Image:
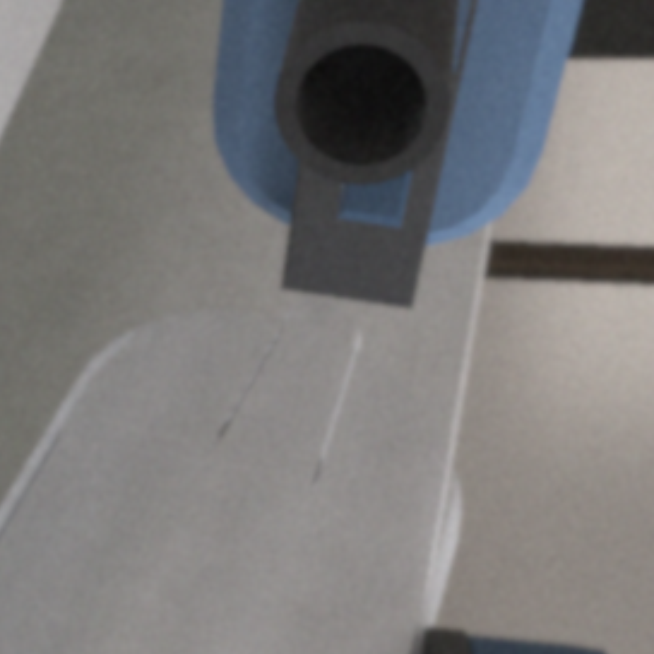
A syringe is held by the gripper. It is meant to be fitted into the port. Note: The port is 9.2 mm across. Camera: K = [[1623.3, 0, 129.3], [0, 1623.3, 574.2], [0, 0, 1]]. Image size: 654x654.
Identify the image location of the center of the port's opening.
(360, 106)
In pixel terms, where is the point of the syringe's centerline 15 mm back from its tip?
(255, 483)
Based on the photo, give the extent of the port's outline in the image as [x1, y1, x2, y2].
[295, 43, 427, 165]
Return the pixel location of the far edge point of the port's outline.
(350, 164)
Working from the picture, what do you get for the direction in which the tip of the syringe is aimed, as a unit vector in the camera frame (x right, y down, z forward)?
[0.32, -0.64, 0.70]
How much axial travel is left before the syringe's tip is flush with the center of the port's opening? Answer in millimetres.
25.3 mm
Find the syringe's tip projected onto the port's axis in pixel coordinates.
(326, 303)
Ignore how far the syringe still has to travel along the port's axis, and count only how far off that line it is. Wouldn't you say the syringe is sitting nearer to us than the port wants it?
No
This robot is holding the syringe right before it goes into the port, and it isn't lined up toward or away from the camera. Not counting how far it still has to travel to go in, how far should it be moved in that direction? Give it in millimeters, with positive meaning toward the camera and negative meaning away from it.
+2.1 mm
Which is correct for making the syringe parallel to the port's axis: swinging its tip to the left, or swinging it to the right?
left
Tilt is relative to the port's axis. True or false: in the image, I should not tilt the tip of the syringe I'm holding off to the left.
False
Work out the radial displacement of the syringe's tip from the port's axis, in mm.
2.1
